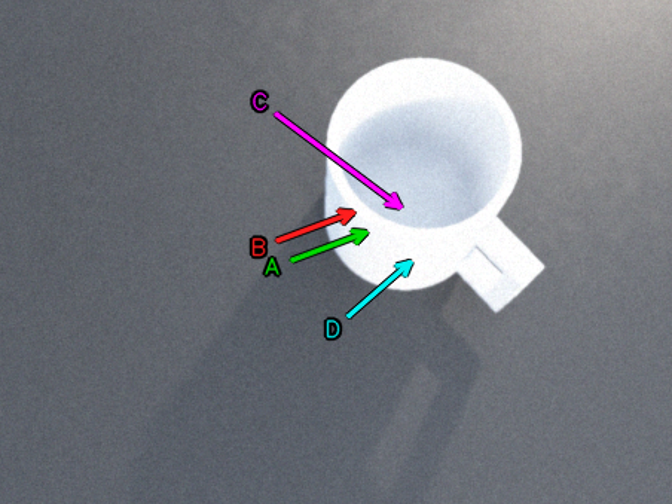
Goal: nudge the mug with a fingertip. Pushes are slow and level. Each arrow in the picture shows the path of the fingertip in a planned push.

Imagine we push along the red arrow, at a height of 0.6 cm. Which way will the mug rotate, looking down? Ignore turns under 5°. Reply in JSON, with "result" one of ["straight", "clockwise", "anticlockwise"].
{"result": "clockwise"}
